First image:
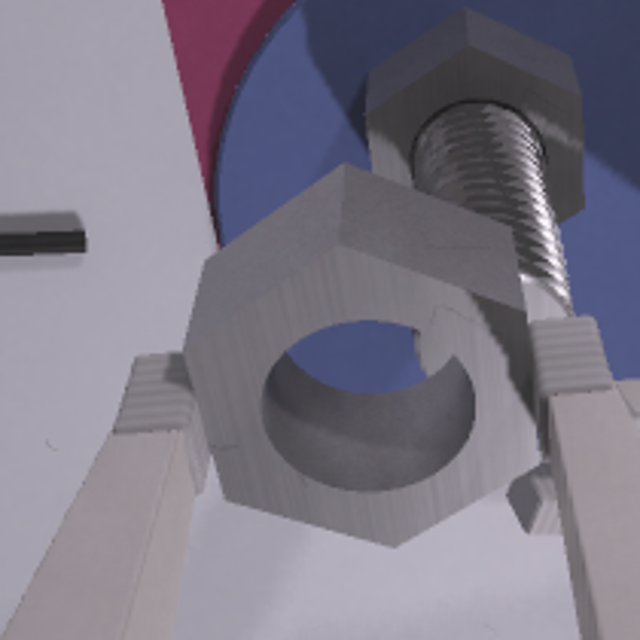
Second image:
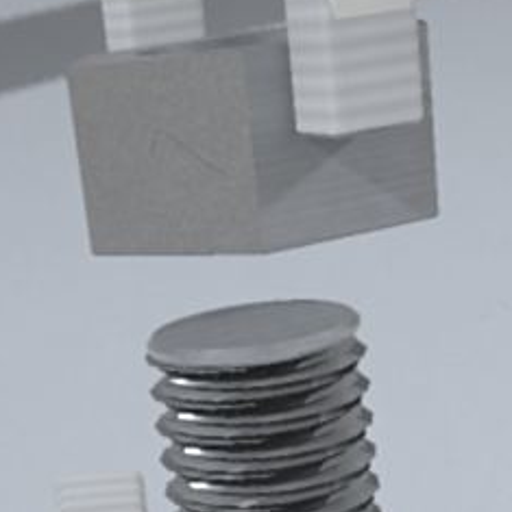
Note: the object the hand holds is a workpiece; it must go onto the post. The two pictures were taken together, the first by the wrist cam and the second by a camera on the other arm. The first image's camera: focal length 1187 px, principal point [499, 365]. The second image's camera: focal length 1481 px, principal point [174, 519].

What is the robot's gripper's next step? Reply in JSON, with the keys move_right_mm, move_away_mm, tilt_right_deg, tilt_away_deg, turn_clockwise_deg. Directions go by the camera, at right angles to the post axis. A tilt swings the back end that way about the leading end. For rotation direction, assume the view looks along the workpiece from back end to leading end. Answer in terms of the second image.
{"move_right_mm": -2.7, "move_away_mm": -19.5, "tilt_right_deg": -1, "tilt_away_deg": 1, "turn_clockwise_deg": 0}

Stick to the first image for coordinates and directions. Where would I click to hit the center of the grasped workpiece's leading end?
[371, 316]

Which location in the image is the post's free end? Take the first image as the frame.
[496, 343]

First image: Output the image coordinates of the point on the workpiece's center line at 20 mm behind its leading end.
[369, 408]

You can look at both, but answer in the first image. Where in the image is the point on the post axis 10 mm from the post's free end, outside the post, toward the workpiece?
[500, 385]

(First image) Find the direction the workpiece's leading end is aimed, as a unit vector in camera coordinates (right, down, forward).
[-0.08, -0.57, 0.82]

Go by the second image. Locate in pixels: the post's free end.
[251, 323]

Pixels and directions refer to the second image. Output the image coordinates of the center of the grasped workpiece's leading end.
[263, 220]

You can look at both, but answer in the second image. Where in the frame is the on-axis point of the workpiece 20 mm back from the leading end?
[245, 43]

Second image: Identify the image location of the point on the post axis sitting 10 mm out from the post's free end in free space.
[240, 230]

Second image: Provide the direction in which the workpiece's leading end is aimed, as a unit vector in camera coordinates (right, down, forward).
[0.12, 0.93, 0.35]

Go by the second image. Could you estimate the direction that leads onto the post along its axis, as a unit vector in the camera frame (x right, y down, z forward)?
[0.14, 0.93, 0.33]

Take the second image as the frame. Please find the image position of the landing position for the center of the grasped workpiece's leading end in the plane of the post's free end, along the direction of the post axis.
[271, 286]

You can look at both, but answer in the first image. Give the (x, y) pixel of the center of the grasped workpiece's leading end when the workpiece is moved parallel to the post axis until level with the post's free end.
[372, 285]
